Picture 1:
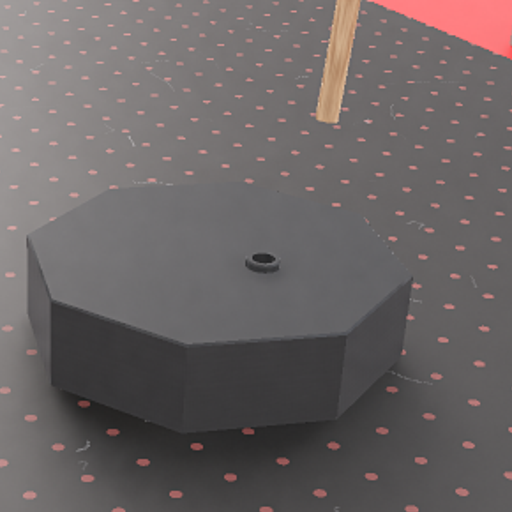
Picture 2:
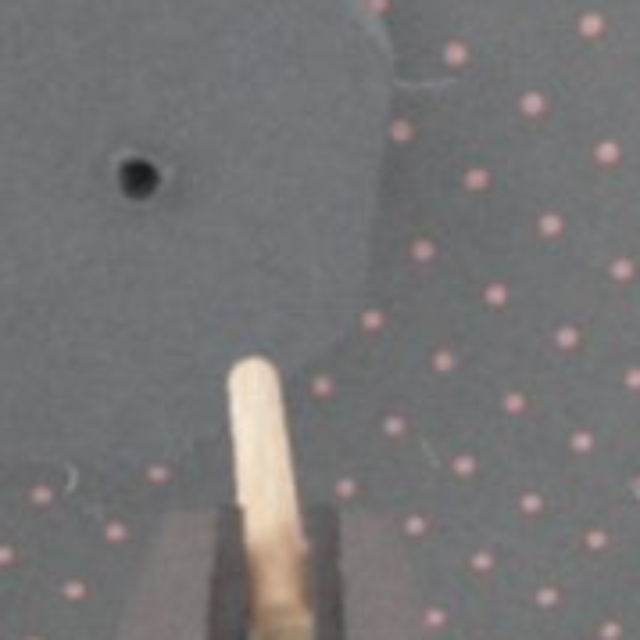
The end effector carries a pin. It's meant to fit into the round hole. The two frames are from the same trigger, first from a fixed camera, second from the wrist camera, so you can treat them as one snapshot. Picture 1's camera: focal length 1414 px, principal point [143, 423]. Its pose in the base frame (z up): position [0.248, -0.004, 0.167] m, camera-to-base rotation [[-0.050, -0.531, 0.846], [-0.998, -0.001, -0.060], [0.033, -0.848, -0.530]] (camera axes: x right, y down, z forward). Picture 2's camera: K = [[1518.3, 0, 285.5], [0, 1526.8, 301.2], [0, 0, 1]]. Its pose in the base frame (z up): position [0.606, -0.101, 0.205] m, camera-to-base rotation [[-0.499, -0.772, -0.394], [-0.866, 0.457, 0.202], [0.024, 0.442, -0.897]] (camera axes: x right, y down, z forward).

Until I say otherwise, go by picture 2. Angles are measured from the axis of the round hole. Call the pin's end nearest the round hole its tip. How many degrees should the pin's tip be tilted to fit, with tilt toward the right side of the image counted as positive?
2°
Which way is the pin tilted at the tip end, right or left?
Left
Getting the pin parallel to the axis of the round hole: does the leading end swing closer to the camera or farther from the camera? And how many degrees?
Closer, 7 degrees
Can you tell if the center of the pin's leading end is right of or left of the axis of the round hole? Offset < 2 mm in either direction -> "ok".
Right
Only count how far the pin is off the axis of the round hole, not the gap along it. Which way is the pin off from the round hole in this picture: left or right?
right
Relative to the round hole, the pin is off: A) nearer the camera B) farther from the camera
B
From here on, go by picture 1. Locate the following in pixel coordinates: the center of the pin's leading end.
[326, 119]
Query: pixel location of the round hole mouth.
[263, 258]
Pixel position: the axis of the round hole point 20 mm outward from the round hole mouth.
[270, 179]
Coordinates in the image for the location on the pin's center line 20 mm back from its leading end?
[344, 25]
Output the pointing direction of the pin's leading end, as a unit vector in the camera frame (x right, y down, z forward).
[-0.12, 0.89, 0.45]
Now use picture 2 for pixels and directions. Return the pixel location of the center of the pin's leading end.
[253, 381]
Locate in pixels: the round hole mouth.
[138, 180]
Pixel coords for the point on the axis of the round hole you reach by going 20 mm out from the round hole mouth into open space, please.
[127, 244]
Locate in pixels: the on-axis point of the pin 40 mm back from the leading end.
[275, 565]
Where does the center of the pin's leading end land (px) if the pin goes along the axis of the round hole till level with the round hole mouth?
[252, 232]
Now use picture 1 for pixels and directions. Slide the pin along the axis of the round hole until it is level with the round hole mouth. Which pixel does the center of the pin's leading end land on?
[309, 284]
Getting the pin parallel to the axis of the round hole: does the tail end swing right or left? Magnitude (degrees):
Left, 5 degrees
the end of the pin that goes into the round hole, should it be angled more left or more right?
right
